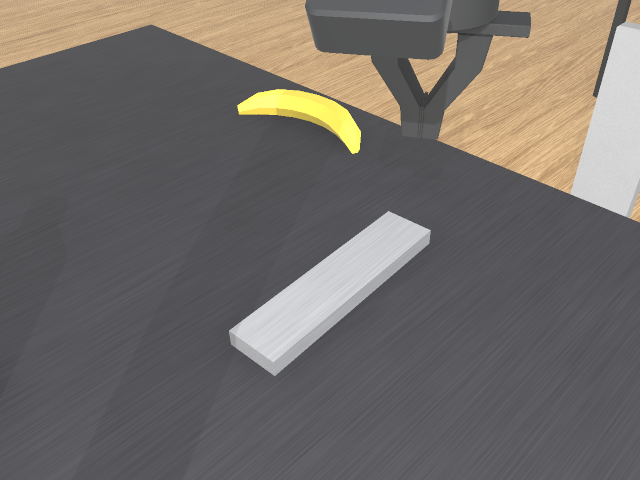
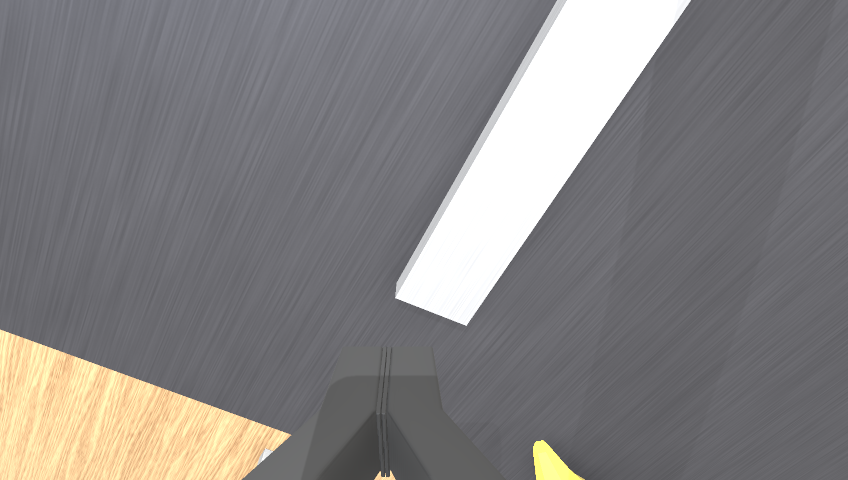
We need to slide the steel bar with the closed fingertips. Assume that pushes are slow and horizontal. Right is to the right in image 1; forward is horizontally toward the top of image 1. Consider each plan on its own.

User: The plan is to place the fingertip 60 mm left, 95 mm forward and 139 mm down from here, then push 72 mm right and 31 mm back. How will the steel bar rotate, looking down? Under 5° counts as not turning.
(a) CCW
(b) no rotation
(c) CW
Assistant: c

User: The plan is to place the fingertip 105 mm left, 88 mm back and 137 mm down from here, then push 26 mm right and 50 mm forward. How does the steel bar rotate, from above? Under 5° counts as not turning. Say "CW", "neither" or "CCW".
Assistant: neither

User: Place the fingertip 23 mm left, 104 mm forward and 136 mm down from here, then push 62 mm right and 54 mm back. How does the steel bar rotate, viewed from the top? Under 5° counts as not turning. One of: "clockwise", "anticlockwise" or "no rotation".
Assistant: clockwise

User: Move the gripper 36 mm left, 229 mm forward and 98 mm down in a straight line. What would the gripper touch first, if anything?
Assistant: Nothing

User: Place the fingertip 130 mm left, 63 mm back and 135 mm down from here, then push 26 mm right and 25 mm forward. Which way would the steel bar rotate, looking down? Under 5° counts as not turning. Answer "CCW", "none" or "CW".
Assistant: none

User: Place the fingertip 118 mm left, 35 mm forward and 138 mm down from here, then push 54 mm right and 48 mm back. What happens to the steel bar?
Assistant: It slides, and turns counterclockwise by about 25° (seen from above).

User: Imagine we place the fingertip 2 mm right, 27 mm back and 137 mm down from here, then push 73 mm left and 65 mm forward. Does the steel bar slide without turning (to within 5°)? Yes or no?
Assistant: No

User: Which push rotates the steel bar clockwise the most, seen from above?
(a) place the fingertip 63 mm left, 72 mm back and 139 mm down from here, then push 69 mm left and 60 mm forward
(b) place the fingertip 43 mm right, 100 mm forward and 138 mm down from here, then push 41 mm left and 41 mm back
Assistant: (a)

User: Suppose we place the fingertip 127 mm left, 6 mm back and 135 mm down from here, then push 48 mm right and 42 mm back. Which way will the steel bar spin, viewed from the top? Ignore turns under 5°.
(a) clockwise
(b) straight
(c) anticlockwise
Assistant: c
